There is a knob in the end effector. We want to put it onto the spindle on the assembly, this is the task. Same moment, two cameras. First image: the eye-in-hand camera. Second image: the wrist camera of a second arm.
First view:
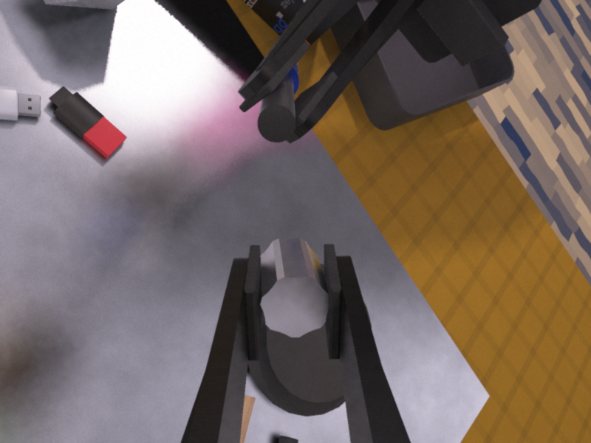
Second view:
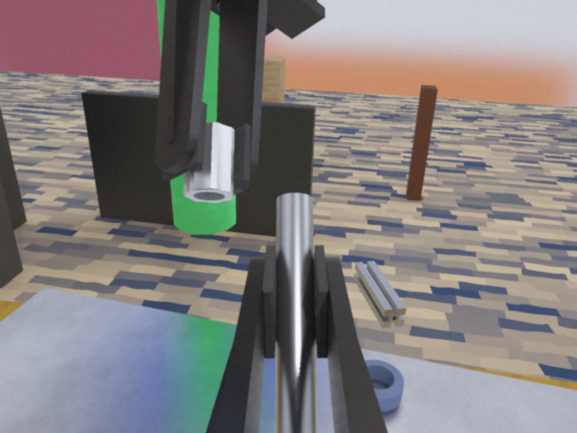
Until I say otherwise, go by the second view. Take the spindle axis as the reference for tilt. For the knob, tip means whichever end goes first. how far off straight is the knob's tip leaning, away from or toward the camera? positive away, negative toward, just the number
+6°

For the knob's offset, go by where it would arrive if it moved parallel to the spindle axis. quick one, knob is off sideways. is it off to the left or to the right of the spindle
to the left

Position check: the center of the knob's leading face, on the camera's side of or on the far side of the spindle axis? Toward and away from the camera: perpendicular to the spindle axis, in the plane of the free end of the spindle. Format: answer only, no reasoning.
Far side

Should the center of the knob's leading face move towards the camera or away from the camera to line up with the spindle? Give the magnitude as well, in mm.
Towards, 22.7 mm

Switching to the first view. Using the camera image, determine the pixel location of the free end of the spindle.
[276, 123]

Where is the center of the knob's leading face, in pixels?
[288, 264]

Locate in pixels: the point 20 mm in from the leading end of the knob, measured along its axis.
[296, 306]

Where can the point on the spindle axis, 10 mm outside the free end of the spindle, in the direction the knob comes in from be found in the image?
[275, 135]

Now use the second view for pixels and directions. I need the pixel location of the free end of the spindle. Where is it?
[294, 199]

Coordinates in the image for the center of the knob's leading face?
[209, 196]

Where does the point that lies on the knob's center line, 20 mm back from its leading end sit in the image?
[211, 132]

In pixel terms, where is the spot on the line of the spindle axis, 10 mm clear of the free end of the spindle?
[294, 163]

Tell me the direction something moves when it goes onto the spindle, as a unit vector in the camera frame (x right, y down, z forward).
[0.00, 0.94, -0.34]

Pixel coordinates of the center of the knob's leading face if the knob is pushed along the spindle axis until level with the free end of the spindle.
[207, 226]

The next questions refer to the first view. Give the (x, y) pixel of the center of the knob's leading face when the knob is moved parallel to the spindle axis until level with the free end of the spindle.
[288, 246]
